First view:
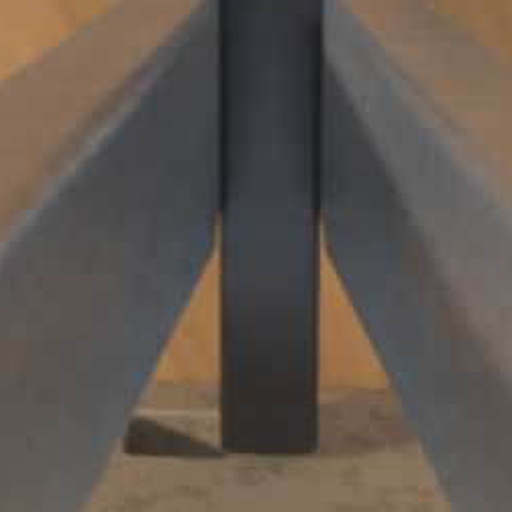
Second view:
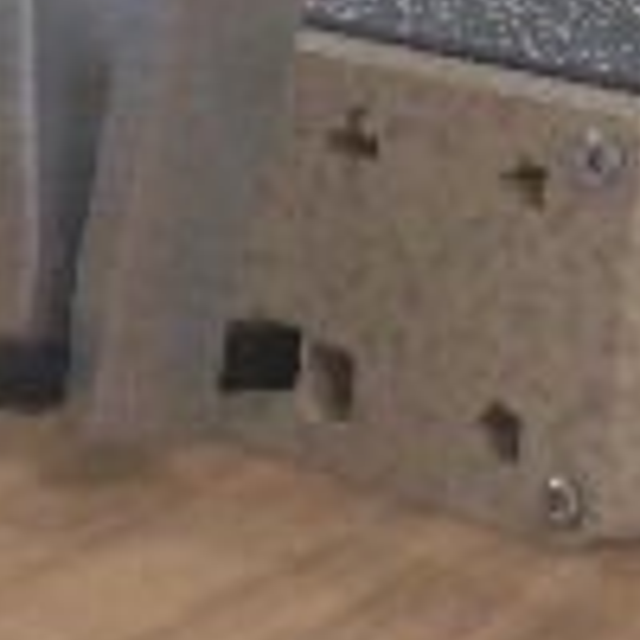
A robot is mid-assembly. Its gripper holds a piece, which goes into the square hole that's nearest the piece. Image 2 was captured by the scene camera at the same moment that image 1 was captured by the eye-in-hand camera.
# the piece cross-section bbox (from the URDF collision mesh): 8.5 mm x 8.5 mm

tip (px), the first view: (268, 436)
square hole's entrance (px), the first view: (179, 433)
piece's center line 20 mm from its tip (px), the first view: (269, 222)
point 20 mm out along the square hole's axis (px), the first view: (184, 223)
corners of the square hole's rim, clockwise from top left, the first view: (130, 410), (234, 413), (231, 457), (122, 454)
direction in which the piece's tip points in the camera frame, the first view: [0.00, 0.97, 0.25]
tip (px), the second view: (281, 352)
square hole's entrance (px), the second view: (326, 382)
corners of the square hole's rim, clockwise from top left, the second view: (305, 340), (354, 354), (346, 425), (298, 410)
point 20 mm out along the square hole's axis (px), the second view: (212, 389)
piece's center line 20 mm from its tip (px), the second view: (171, 358)
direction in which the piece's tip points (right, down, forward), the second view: [0.82, -0.02, 0.58]
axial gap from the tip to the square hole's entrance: 1.1 mm
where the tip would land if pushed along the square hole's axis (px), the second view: (288, 352)
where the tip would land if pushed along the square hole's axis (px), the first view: (268, 448)

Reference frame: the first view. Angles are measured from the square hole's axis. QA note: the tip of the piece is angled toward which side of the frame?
Right

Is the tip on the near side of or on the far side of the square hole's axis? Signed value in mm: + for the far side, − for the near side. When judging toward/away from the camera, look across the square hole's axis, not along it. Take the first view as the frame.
-2.6

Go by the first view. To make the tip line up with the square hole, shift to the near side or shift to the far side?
far side

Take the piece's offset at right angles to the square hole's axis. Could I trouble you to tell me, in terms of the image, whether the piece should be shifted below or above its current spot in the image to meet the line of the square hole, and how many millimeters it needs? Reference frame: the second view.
Below, 4.4 mm

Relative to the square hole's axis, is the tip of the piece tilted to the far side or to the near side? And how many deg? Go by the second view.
1.5° to the far side
